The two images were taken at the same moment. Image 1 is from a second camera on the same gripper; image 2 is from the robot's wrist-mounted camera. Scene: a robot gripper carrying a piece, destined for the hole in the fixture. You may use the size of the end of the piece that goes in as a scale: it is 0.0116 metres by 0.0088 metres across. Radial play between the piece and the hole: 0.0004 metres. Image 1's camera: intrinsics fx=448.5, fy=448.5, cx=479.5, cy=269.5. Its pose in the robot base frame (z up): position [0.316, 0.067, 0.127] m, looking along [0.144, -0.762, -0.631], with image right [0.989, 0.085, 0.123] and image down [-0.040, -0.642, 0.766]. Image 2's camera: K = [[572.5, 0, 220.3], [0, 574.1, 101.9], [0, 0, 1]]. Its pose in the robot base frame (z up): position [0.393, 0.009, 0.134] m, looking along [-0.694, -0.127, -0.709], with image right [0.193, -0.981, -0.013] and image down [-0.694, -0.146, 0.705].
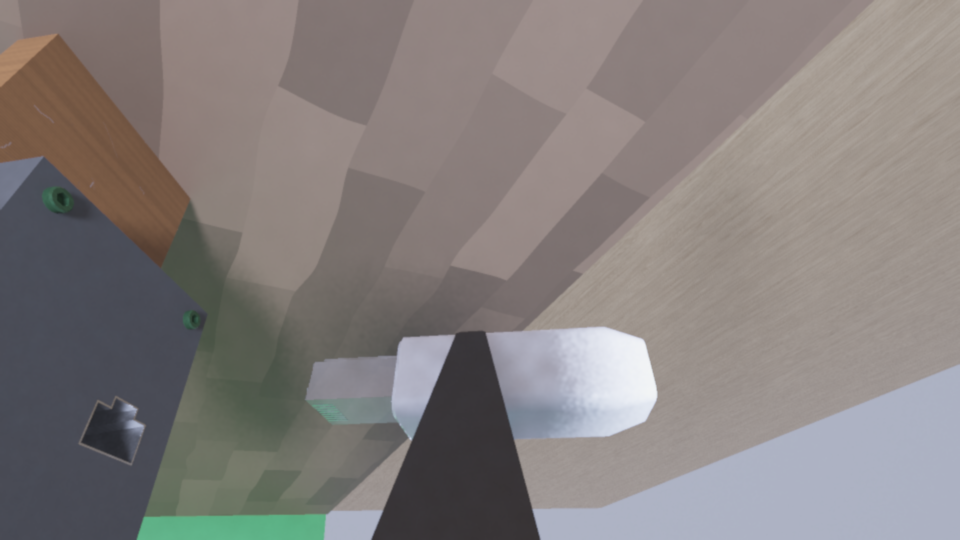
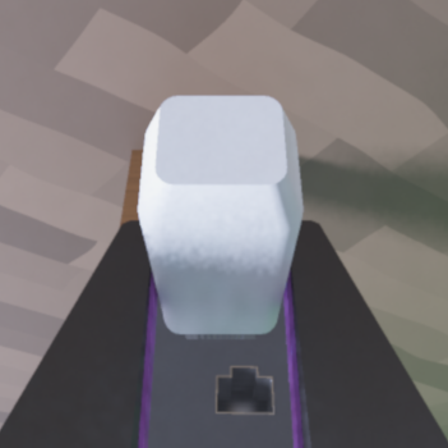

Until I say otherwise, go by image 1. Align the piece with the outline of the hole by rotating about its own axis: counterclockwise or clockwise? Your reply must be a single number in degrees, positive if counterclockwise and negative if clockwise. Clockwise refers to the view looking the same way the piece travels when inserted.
-1

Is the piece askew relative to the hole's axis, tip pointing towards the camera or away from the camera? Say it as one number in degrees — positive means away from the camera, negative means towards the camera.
4

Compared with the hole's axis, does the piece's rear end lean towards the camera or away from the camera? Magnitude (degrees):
Towards, 4°

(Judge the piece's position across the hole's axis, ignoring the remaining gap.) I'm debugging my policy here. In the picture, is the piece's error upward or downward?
Upward

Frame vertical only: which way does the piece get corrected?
Toward the bottom

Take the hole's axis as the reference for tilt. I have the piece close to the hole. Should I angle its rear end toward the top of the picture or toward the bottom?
Top

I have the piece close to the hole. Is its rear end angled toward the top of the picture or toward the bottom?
Bottom

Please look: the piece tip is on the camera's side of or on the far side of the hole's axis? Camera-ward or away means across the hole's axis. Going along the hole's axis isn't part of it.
Camera's side

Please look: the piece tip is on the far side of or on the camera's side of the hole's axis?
Camera's side
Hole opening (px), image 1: (114, 433)
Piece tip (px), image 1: (322, 394)
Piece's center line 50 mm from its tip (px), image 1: (613, 381)
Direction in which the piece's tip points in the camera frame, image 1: [-0.99, 0.07, 0.08]
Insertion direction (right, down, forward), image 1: [-0.99, 0.16, 0.00]
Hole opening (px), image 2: (244, 394)
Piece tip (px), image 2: (220, 319)
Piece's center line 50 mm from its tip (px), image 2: (220, 163)
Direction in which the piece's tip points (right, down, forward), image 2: [0.00, 0.62, 0.79]
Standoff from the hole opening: 41.6 mm
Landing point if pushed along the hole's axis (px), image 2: (219, 402)
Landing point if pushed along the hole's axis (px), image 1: (86, 432)
